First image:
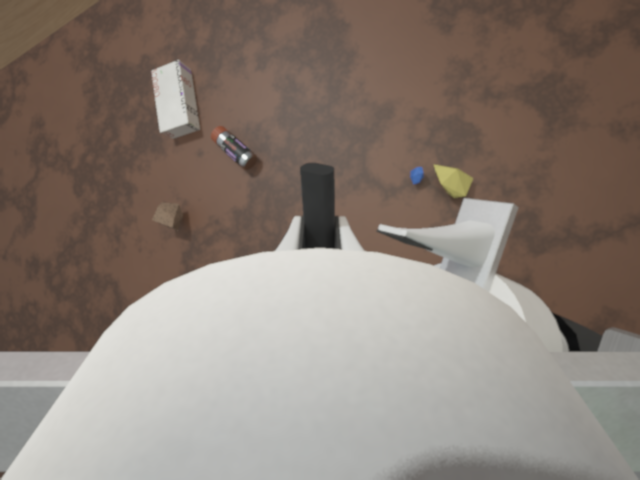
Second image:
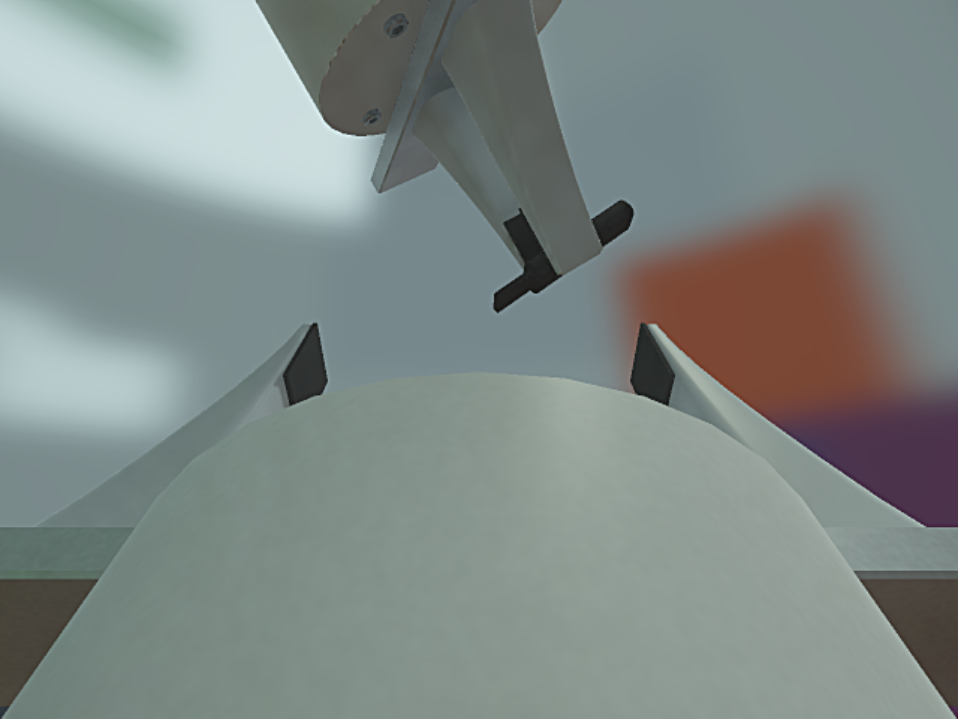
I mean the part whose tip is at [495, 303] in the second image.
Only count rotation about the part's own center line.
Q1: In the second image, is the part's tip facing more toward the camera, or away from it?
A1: Toward

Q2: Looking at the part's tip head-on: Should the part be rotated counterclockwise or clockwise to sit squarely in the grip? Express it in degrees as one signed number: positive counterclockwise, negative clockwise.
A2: -30.9
